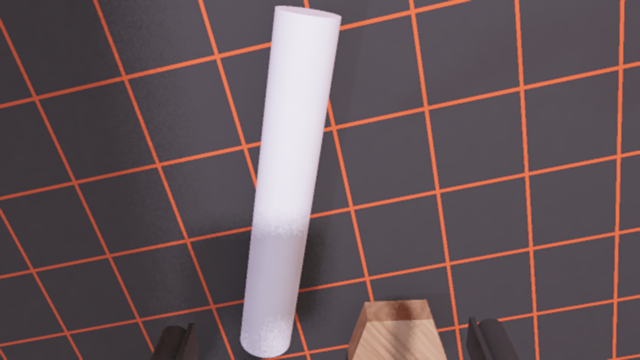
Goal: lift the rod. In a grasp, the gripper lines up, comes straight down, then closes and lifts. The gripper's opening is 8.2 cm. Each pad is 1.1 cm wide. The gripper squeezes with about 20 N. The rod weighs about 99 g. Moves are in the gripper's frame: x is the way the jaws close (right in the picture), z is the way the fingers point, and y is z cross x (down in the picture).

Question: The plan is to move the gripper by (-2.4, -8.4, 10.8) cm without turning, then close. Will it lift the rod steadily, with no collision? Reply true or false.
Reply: true

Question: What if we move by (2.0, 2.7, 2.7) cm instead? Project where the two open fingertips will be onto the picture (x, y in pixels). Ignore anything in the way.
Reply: (275, 342) and (494, 337)

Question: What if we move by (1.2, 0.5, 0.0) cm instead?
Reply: (236, 349) and (503, 343)

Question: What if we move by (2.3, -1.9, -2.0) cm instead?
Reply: (258, 331) and (587, 324)

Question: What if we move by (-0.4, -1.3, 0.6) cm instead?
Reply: (182, 290) and (452, 283)
